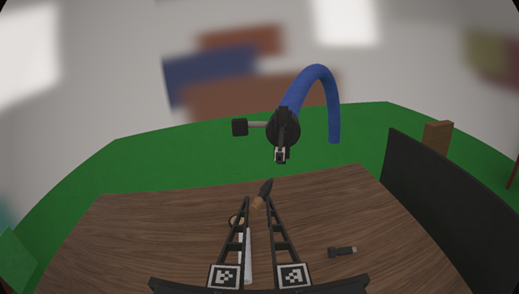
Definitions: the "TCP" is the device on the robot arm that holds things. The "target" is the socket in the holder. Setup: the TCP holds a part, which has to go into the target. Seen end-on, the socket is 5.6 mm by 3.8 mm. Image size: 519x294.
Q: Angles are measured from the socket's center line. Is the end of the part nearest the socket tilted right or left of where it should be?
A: right
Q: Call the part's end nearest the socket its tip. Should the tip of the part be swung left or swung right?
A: It should be swung left.
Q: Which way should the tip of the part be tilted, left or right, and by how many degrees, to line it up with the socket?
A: Left, 12 degrees
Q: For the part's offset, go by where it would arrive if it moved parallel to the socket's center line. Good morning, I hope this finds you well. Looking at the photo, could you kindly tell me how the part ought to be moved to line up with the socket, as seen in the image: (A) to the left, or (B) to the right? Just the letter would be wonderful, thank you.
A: B
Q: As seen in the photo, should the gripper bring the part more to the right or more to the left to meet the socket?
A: It should bring it more to the right.
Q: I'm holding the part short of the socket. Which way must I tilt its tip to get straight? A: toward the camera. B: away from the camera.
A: B
